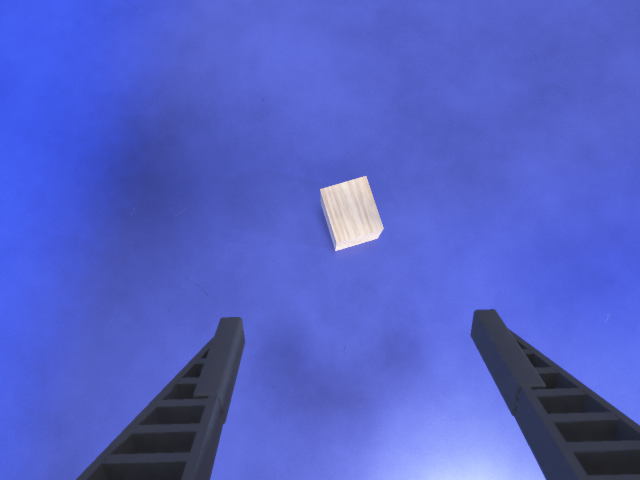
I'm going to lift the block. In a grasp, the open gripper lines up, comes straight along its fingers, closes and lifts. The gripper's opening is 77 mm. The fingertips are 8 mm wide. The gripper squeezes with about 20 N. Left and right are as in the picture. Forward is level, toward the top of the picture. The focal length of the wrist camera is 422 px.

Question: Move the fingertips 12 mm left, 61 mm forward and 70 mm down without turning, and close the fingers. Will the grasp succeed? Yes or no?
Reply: Yes

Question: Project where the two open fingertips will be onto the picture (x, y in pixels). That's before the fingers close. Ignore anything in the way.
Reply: [250, 207] and [396, 202]

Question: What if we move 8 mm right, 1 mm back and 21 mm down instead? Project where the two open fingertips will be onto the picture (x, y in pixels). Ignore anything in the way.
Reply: [275, 331] and [474, 325]

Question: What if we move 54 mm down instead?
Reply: [266, 326] and [432, 321]
